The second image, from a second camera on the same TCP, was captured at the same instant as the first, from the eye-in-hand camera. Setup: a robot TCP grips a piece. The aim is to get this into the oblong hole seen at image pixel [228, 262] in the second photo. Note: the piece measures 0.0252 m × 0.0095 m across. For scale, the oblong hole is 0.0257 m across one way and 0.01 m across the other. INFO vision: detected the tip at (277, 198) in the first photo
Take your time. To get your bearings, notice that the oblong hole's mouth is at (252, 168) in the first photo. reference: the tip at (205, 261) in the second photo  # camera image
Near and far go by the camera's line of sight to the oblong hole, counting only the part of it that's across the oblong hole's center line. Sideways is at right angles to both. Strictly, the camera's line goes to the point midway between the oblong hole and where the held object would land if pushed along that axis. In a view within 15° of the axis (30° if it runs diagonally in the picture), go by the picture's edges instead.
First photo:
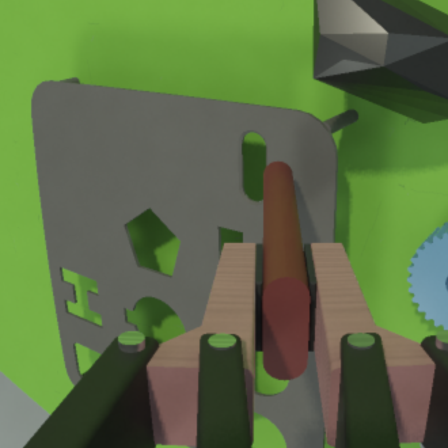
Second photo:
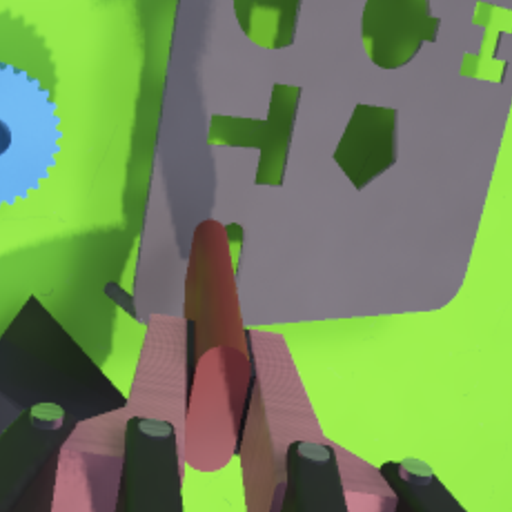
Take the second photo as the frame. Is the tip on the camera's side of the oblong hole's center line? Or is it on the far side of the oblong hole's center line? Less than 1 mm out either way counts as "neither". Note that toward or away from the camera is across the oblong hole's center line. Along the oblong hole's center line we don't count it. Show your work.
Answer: The second photo: tip at (205, 261), oblong hole at (228, 262)
The first photo: tip at (277, 198), oblong hole at (252, 168)
Let g be the gap along the axis, d the offset away from the second photo's camera, and s the offset downward in the second photo
s ≈ 3.2 mm
In the second photo it looks -5.8 mm out along the axis: 0.65 g + 0.76 d - 0.01 s = -5.8
In the first photo it looks 12.4 mm across the axis (down is positive): -0.84 d - 0.54 s = 12.4
Solving: g = 10.8 mm, d = -16.8 mm
=> Camera's side
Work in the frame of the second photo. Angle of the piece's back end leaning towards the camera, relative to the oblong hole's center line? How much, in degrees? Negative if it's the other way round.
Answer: 28
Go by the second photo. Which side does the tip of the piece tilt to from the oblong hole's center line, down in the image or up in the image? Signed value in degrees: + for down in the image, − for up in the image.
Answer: -14
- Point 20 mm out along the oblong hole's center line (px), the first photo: (220, 184)
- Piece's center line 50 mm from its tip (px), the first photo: (281, 261)
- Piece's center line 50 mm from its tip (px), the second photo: (210, 331)
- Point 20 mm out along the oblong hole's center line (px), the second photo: (266, 285)
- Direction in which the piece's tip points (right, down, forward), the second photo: [-0.01, -0.26, 0.96]
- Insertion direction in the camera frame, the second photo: [-0.53, -0.29, 0.80]
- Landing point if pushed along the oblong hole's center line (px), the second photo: (186, 249)
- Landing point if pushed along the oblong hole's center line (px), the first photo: (293, 188)
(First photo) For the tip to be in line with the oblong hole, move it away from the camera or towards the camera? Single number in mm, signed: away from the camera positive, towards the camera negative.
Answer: 11.2
